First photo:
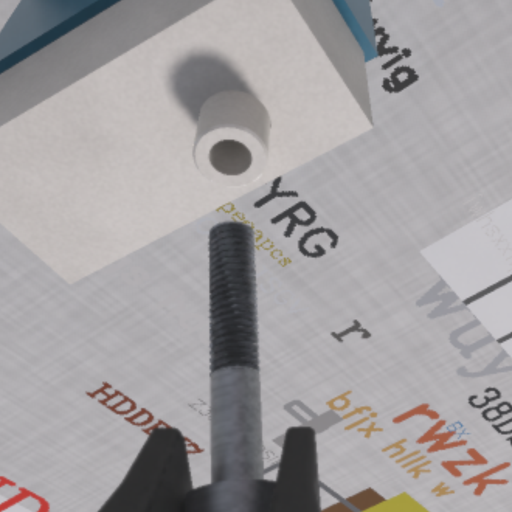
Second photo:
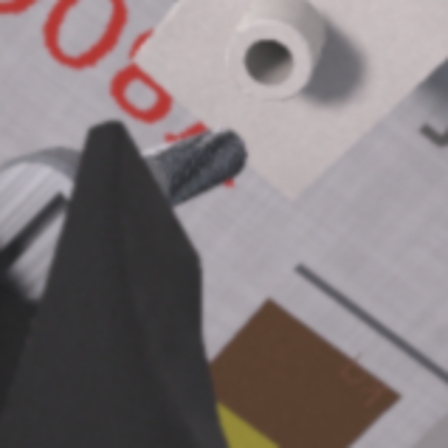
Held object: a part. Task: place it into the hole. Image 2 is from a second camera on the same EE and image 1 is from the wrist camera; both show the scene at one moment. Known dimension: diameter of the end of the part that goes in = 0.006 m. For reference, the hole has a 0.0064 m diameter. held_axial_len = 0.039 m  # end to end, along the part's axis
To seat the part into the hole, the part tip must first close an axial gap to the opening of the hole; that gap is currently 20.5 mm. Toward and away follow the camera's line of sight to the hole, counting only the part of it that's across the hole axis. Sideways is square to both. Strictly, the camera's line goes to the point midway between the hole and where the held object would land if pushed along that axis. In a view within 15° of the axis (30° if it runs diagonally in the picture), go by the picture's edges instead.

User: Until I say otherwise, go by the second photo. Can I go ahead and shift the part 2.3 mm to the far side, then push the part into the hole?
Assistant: No. That move goes the wrong way. Swing the part's back end 15° right and 13° to the far side, pivoting on its tip. Shift the part 2.3 mm to the near side. Then guide it straight in.
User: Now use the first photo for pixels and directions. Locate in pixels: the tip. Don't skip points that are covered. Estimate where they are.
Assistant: (231,232)
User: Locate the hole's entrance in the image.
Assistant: (230,157)
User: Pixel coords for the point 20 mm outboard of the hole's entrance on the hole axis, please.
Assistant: (220,239)
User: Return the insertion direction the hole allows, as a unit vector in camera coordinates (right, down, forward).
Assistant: [-0.10, -0.65, 0.75]
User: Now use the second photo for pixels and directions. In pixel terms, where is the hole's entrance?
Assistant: (268,62)
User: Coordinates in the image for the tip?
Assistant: (223,153)
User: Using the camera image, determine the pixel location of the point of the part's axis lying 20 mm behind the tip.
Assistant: (142,186)
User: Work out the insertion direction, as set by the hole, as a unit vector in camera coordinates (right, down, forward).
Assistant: [0.17, -0.29, 0.94]
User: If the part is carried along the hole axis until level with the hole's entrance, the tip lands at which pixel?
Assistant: (260,76)
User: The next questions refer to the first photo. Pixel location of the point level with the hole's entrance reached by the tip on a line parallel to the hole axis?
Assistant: (240,148)
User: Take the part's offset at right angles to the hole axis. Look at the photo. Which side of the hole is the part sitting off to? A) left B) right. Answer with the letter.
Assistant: B
